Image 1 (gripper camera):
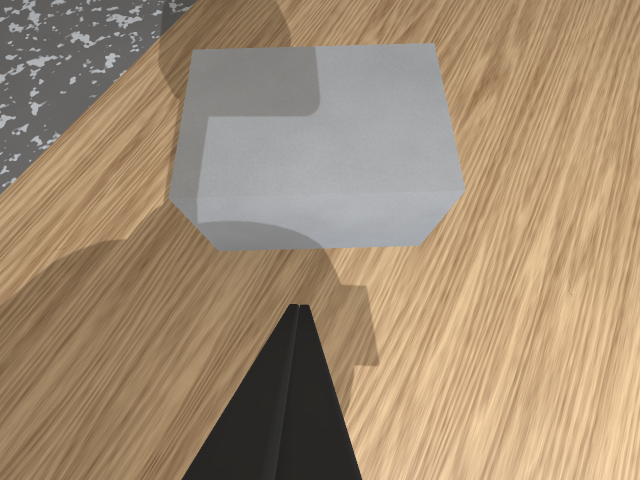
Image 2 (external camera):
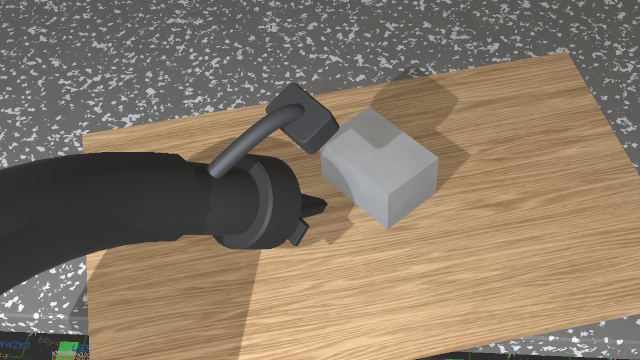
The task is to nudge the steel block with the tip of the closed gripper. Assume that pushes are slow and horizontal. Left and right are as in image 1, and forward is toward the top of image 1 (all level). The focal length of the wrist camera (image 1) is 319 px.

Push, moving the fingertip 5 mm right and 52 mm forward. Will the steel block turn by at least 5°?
No

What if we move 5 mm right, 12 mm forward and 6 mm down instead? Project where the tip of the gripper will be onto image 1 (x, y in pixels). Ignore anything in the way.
(314, 287)
